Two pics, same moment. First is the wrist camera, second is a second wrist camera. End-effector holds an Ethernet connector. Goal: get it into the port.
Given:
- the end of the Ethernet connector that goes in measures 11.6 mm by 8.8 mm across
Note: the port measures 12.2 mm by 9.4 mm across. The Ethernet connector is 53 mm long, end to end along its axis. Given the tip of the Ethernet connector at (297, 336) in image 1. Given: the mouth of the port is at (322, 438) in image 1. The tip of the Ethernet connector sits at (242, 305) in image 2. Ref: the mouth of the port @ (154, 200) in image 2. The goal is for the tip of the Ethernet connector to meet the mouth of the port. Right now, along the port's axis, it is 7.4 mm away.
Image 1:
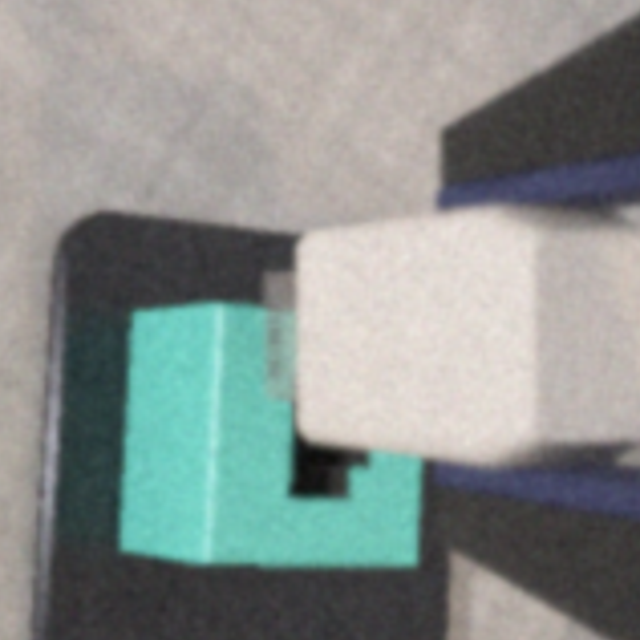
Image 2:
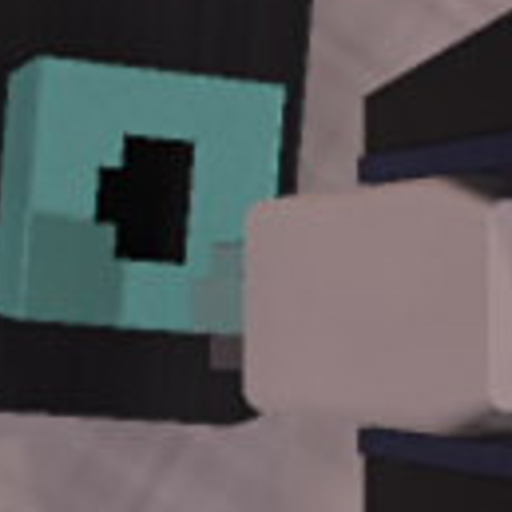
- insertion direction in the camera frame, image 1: [-0.52, 0.04, 0.86]

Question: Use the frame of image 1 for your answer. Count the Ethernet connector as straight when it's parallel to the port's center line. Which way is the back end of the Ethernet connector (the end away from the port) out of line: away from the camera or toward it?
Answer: Toward it

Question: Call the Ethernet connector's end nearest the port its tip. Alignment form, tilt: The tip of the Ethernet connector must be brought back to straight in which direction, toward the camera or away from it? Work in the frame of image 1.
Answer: The tip must be brought back 7° toward the camera.
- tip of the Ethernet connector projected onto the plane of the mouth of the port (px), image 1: (260, 338)

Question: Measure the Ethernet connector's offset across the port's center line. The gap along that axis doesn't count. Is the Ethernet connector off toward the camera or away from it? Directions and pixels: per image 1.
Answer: toward

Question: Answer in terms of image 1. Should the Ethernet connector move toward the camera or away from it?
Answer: away

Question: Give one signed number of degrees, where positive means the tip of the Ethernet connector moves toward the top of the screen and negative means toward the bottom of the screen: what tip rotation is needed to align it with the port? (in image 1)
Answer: -2

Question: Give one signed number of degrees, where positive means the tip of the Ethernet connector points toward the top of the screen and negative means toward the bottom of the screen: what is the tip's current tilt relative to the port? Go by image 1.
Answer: 2
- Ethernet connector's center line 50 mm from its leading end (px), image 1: (579, 336)
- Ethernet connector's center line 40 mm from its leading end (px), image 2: (457, 305)

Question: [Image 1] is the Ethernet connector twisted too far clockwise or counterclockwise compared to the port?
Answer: counterclockwise
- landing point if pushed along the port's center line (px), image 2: (221, 302)
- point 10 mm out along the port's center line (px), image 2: (179, 197)
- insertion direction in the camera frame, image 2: [-0.28, -0.04, 0.96]

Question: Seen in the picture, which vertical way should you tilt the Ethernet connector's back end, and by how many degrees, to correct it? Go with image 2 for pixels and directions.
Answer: Down, 2°

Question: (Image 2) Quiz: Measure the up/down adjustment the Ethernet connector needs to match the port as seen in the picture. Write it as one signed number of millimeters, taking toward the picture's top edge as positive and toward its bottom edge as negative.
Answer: +10.1 mm
